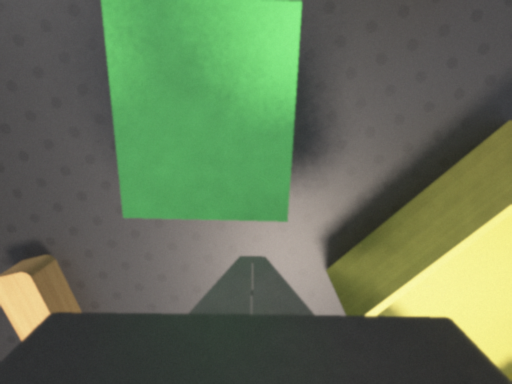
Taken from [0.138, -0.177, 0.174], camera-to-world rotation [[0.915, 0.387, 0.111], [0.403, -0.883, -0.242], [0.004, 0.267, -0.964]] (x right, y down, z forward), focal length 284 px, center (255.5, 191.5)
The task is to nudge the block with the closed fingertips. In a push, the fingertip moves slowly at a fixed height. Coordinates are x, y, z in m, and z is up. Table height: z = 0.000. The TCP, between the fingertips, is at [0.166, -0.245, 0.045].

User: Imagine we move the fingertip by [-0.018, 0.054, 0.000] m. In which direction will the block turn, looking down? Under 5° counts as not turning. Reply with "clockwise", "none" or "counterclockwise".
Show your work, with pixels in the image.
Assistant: The push goes from [252, 264] to [263, 152].
In the image, it goes mostly up.
The center of mass is at [217, 118].
The push's line passes right of the center of mass.
Pushing up, right of the center of mass, turns it counterclockwise.
Answer: counterclockwise

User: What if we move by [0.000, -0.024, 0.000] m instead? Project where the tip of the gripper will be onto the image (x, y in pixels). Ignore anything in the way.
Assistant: [234, 301]

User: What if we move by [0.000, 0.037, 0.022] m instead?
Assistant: [289, 216]

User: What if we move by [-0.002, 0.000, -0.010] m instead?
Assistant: [249, 253]

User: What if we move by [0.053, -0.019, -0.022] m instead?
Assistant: [318, 301]

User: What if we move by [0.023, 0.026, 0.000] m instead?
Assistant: [315, 238]

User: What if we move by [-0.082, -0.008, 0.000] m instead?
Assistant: [89, 217]
